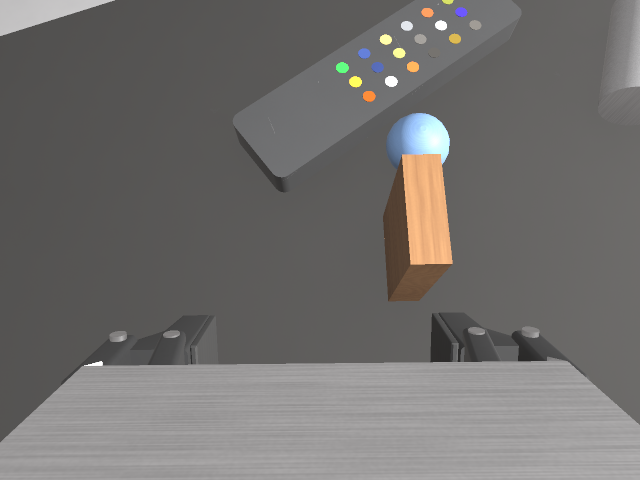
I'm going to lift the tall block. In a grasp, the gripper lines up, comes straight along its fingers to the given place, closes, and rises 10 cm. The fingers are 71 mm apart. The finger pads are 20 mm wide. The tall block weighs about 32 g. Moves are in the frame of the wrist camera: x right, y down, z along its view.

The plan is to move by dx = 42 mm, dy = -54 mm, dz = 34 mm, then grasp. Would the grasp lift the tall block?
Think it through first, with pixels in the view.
Open fingertips: [339, 191] and [515, 189]
Their height above the table: 69 mm
Way in: clear.
The fingers overlap it by 6 mm from their tips.
Width at the pads: 15 mm
Once gripped, the pads press on it head-on.
Weight: about 32 g
Center of mass: [411, 235]
The pads can hold that.
Answer: Yes
